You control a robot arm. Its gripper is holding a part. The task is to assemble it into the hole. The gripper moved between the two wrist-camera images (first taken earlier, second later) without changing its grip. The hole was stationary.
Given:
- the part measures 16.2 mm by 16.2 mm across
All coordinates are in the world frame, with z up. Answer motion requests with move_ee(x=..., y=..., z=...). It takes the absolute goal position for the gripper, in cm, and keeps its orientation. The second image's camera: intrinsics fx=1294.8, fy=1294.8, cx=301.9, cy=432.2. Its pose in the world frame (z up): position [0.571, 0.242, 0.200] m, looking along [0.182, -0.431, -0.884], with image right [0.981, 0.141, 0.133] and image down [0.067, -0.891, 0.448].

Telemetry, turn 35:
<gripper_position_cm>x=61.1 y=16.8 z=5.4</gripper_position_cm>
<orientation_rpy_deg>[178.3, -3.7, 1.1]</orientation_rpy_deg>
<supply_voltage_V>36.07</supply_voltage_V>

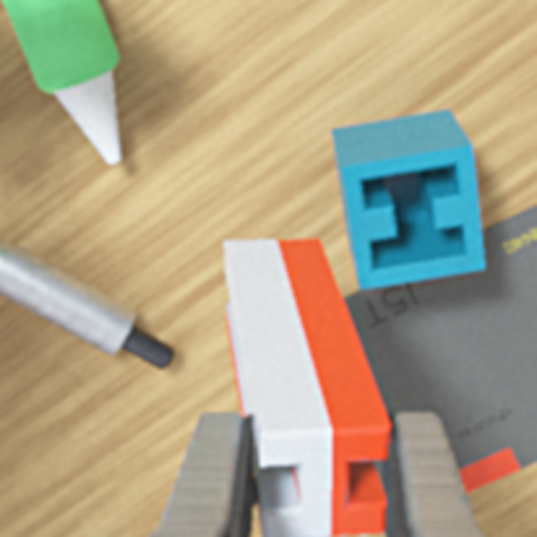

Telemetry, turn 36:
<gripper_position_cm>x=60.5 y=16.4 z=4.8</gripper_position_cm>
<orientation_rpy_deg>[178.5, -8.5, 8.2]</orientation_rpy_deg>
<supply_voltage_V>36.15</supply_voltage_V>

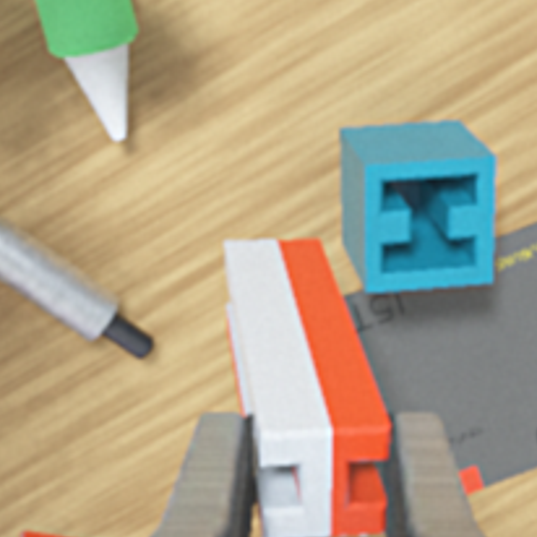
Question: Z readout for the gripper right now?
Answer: 4.8 cm
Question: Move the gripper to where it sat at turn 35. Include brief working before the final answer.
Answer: Now at x=60.5 y=16.4 z=4.8
Move by x=0.6 y=0.4 z=0.6
x: 60.5 + 0.6 = 61.1
y: 16.4 + 0.4 = 16.8
z: 4.8 + 0.6 = 5.4
Final answer: move_ee(x=61.1, y=16.8, z=5.4)
